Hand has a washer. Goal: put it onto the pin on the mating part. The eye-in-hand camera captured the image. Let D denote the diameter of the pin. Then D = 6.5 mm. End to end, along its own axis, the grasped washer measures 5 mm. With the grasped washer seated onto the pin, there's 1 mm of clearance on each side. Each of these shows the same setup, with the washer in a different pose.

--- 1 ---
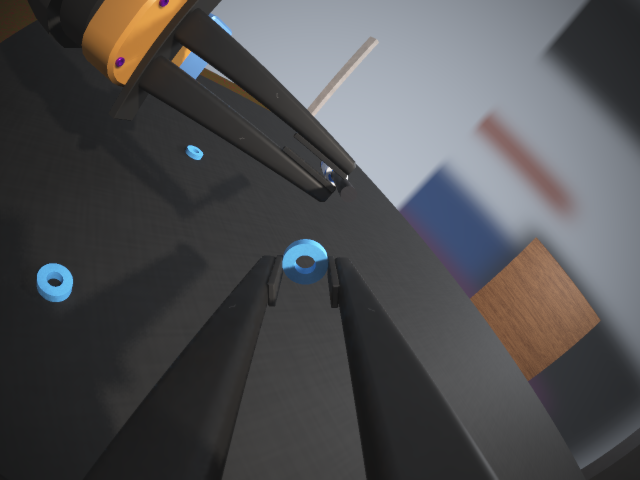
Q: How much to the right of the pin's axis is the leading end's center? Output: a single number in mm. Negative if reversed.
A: -22

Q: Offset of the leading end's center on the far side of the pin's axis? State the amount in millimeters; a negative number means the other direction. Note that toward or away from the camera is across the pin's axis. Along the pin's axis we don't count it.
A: 24
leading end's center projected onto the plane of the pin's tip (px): (305,258)

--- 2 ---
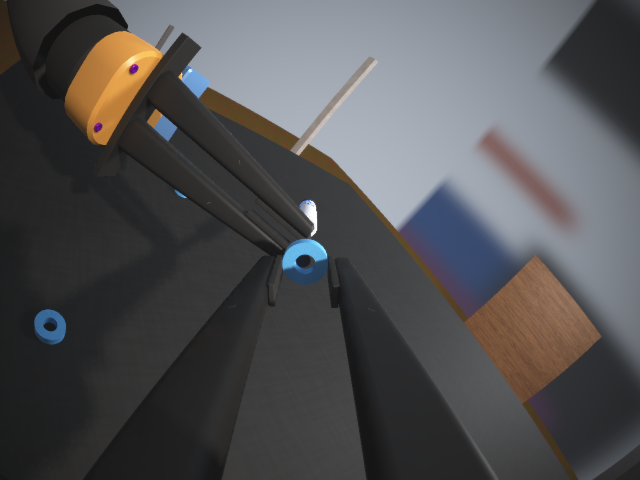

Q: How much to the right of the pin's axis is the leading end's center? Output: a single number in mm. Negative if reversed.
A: 1

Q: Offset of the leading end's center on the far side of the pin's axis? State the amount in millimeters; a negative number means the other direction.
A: -1
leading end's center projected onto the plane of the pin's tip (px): (305,258)

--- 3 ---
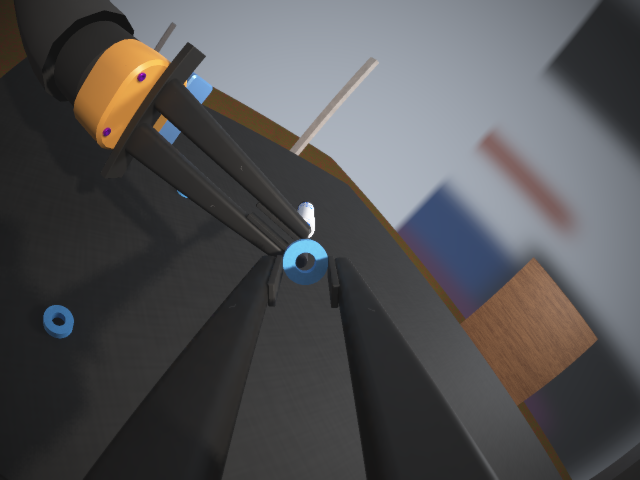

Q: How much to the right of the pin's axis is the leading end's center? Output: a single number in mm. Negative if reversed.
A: 2

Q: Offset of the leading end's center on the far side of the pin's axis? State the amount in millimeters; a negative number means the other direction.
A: -4
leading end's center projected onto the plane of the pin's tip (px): (305,252)

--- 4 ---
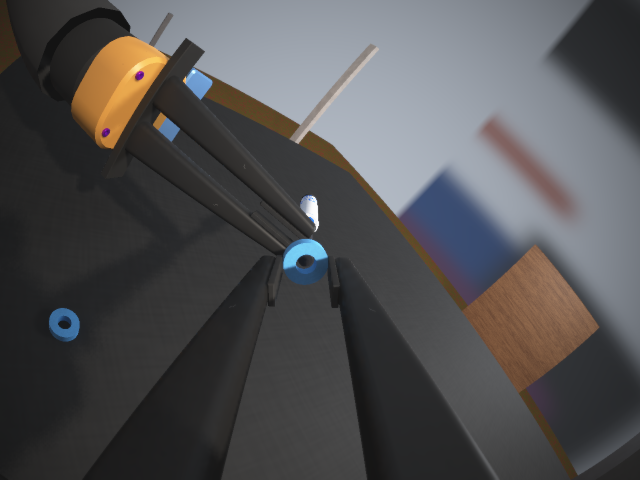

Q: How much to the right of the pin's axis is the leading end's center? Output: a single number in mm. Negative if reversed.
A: 0

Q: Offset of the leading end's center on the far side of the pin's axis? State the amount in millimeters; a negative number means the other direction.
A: -4
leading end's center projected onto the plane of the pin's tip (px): (304,250)

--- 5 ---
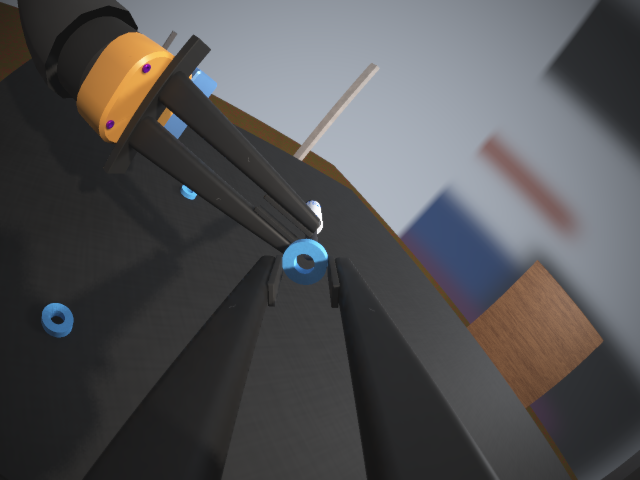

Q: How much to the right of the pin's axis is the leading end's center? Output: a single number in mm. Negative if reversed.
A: -1

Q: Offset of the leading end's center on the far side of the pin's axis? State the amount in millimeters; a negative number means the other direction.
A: 1
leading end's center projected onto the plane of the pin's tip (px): (306,255)

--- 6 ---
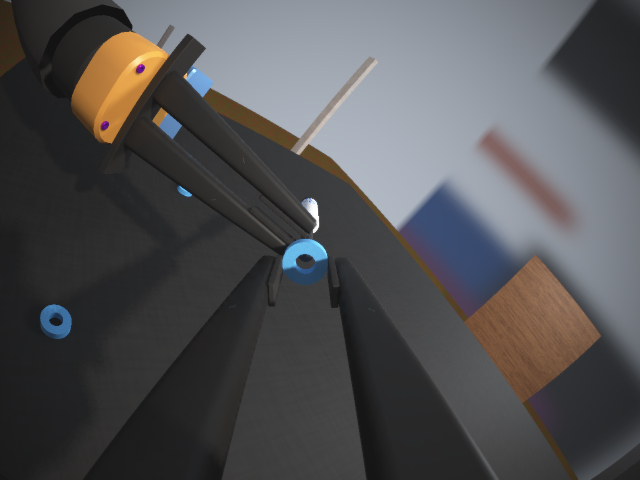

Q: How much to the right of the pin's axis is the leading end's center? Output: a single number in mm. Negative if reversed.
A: 0

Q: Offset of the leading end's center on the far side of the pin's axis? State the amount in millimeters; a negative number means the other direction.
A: 0
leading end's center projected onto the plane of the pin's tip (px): (305,254)

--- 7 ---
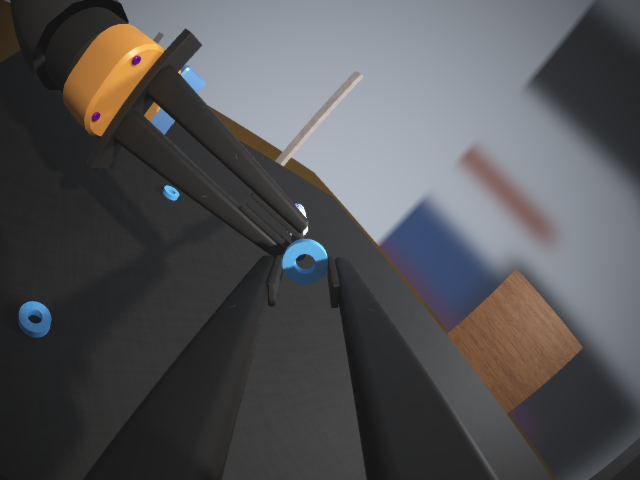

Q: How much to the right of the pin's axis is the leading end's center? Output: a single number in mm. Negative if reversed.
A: 3

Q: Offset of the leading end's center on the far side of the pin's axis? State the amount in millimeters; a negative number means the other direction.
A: 2
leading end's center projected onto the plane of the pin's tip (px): (305,257)

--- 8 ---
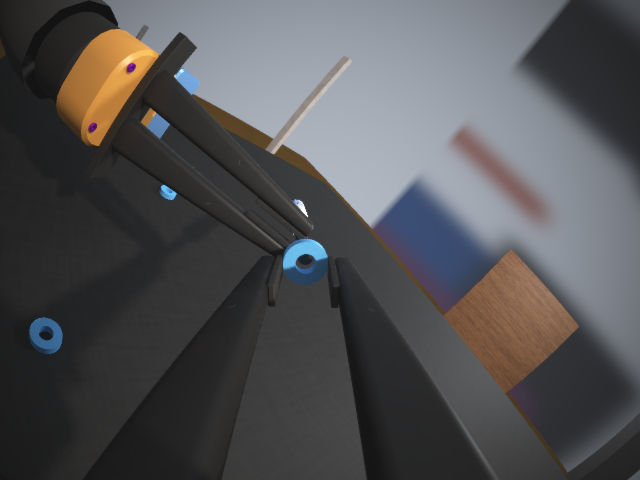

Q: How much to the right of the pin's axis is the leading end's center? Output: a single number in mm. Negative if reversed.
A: -1

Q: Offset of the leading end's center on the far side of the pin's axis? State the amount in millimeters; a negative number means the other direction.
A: -1
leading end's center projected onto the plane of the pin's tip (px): (303,255)
